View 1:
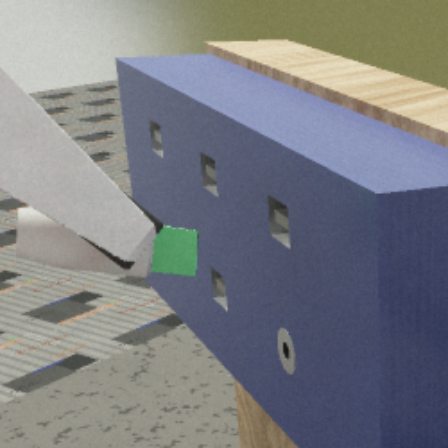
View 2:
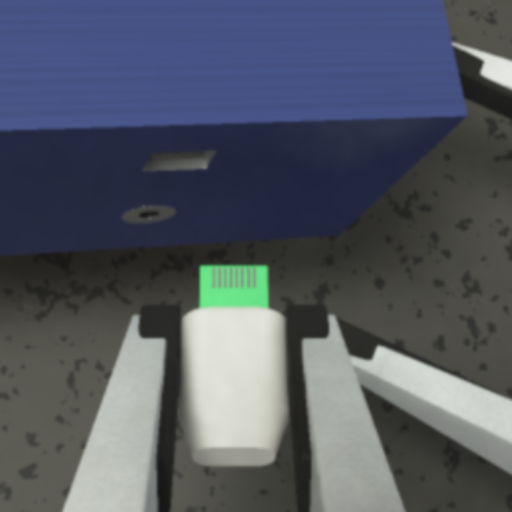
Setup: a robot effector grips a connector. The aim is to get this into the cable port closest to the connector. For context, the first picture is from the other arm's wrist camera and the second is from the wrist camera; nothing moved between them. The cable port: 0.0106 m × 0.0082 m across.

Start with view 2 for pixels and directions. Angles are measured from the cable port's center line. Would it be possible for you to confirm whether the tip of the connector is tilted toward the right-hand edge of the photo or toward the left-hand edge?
It is tilted toward the right-hand edge.
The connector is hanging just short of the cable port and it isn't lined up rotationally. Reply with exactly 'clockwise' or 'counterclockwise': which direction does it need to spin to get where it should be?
clockwise
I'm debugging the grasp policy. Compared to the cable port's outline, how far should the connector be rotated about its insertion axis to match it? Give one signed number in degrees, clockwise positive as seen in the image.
13.2°
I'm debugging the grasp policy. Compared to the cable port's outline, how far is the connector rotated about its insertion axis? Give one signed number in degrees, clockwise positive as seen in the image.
-13.2°
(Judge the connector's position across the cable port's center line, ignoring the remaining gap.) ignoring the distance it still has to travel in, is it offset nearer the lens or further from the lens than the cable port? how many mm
further from the lens, 3.5 mm
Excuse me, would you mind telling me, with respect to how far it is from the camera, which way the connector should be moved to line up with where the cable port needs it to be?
Nearer the camera
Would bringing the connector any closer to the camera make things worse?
No
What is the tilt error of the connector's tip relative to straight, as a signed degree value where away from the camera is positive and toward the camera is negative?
+14.4°
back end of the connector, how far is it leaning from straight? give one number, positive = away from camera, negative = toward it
-14.4°
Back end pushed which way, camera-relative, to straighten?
Away from the camera.
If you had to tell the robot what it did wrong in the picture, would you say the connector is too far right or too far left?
I'd say it's too far right.
